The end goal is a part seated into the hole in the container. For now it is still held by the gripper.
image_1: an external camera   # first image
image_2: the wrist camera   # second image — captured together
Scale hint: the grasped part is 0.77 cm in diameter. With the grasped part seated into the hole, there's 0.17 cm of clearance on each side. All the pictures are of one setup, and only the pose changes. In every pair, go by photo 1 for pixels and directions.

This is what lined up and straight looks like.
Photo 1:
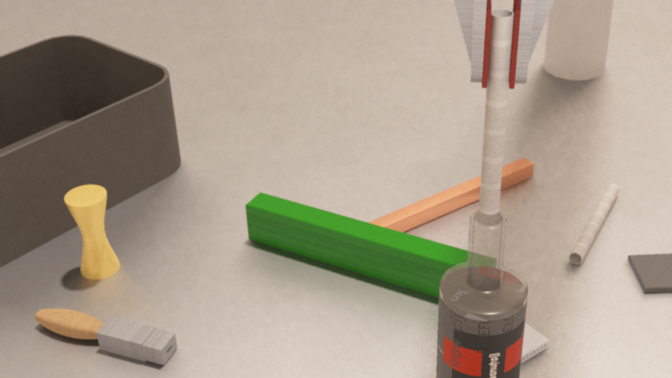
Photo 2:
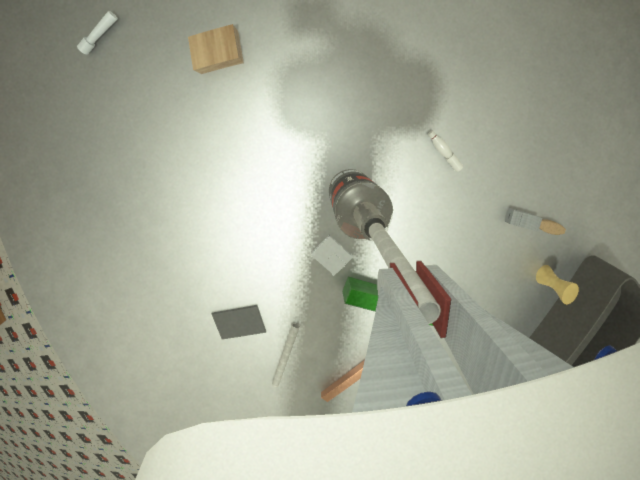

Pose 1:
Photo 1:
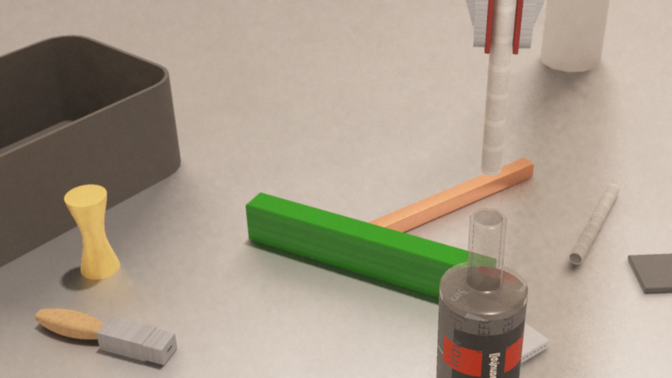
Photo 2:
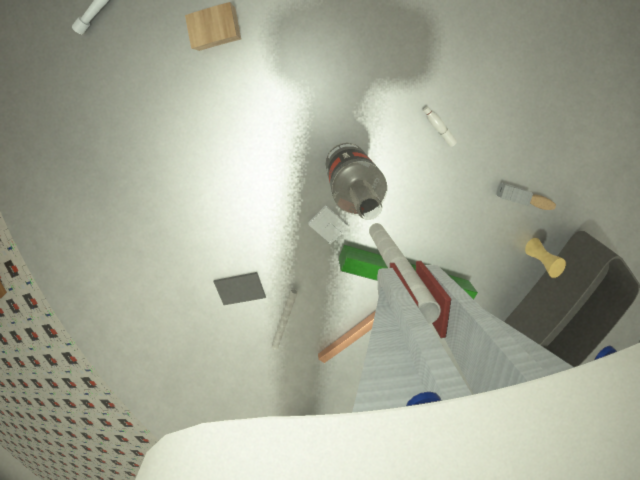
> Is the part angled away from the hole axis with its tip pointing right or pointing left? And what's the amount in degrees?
left, 1°

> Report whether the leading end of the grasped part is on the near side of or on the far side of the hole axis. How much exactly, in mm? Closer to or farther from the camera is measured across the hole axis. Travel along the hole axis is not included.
far side, 4.8 mm

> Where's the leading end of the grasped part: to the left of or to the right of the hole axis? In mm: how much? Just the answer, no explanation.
left, 0.3 mm

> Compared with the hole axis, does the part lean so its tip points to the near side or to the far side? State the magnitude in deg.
far side, 7°

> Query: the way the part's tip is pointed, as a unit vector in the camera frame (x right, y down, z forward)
[0.04, 0.77, 0.64]
